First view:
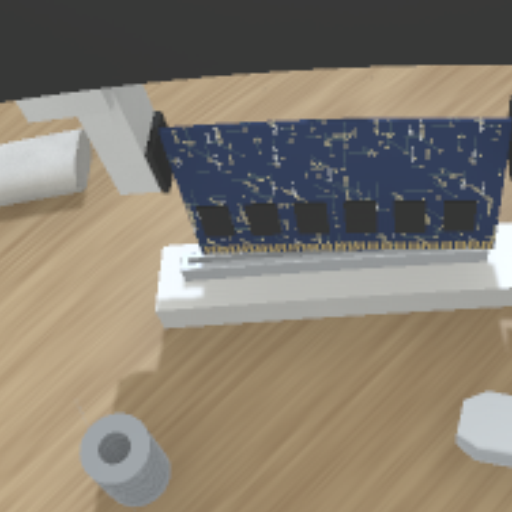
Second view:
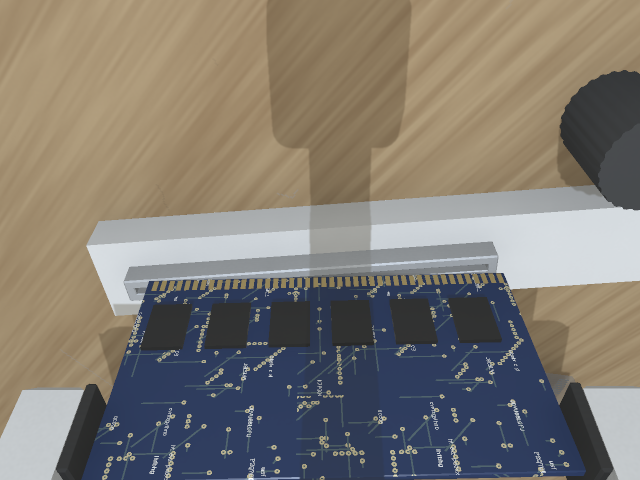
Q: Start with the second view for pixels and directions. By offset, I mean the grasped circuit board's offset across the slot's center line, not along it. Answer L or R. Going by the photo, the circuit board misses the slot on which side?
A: R
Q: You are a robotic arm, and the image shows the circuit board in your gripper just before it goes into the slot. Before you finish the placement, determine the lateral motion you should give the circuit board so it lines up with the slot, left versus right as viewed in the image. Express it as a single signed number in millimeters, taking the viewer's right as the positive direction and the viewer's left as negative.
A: -4 mm
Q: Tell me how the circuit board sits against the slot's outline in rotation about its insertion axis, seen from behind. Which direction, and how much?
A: Clockwise, 3 degrees
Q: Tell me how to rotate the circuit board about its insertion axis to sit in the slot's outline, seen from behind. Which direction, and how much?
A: Counterclockwise, 3 degrees
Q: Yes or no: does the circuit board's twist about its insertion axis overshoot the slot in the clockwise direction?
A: Yes
